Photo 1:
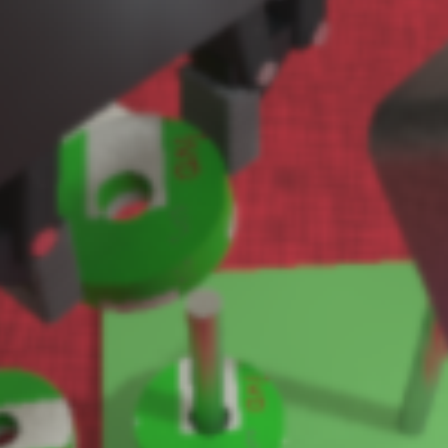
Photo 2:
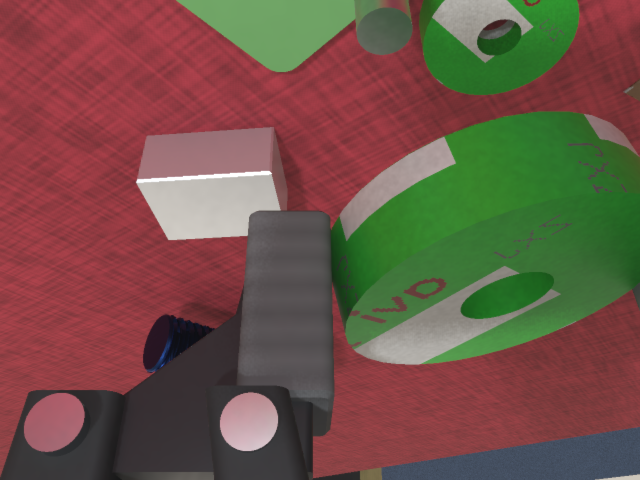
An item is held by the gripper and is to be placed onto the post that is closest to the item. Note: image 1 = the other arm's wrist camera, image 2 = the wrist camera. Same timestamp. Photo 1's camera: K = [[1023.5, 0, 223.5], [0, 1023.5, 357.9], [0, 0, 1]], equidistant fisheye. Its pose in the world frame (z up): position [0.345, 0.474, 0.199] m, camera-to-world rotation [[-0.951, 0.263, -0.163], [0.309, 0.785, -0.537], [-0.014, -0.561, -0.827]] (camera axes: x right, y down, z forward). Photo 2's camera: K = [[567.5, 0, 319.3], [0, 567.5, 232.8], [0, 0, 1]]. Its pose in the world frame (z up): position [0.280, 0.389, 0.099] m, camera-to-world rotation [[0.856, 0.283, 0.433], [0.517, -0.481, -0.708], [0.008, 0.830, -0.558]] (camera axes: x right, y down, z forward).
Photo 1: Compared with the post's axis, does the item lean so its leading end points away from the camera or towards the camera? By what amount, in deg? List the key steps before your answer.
Leading end at (137, 225)
10 mm back along its center line: (124, 194)
If it were straight, that would be at (132, 187)
The difference has a component of 5.4 px towards the camera
At about 4.15 px/mm, that's 5.4 / 4.15 = 1.3 mm
Its rear end leans asin(1.3 / 10) = 7° that way, so its leading end points away from the camera
Answer: 7 degrees away

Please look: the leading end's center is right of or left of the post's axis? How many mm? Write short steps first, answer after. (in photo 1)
Leading end at (137, 225), post at (203, 302)
Gap along the axis ≈ 26.5 mm
Pushed straight on, it lands at (147, 313)
Its miss has a component of 56.9 px left
Scale that way ≈ 4.96 px/mm
Offset = 56.9 / 4.96 = 11.5 mm
Answer: 11.5 mm left

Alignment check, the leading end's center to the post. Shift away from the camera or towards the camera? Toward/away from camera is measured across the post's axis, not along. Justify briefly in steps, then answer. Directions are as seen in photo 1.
Photo 1: leading end at (137, 225), post at (203, 302)
Photo 2: leading end at (474, 222), post at (384, 32)
Let g be the gap along the axis, d the offset away from photo 1's camera, and s the offset to the right in photo 1
s ≈ -11.5 mm
In photo 1 it looks 14.4 mm out along the axis: 0.61 g + 0.79 d + 0.04 s = 14.4
In photo 2 it looks 7.9 mm across the axis (right is positive): -0.81 d - 0.58 s = 7.9
Solving: g = 26.3 mm, d = -1.5 mm
Answer: Away

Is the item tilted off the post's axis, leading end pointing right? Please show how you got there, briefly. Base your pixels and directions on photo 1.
Leading end at (137, 225)
10 mm back along its center line: (124, 194)
If it were straight, that would be at (132, 187)
The difference has a component of 8.6 px left
At about 5.77 px/mm, that's 8.6 / 5.77 = 1.5 mm
Its rear end leans asin(1.5 / 10) = 9° that way, so its leading end points right
Answer: Yes

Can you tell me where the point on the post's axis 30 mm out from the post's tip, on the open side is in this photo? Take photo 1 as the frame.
(199, 201)

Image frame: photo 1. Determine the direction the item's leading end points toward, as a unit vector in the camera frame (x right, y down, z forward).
[0.15, 0.43, 0.89]

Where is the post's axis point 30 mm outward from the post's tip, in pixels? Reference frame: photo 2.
(405, 213)

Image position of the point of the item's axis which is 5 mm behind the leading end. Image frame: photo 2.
(490, 258)

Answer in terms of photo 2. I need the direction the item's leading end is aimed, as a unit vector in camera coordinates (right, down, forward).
[-0.20, -0.82, 0.54]

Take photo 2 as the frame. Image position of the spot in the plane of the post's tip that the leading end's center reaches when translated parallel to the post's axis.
(445, 71)

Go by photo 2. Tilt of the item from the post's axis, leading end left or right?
Left
